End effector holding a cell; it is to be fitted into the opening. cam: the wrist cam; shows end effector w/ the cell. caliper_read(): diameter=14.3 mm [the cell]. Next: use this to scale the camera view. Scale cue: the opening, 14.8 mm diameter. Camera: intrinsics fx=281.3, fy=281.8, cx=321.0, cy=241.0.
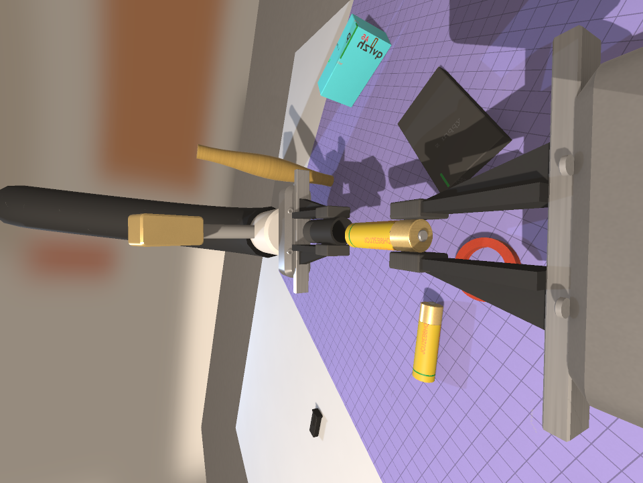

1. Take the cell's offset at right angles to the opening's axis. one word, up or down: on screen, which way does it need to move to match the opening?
up

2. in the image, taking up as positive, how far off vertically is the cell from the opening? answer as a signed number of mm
-2 mm
